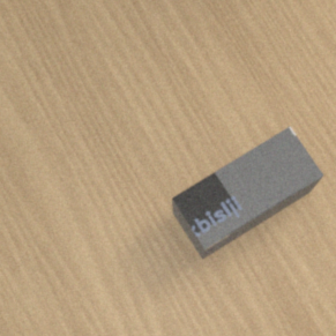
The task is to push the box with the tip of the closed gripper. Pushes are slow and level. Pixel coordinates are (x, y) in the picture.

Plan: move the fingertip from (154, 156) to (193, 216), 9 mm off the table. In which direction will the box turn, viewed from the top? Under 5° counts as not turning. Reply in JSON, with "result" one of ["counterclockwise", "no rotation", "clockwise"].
{"result": "counterclockwise"}
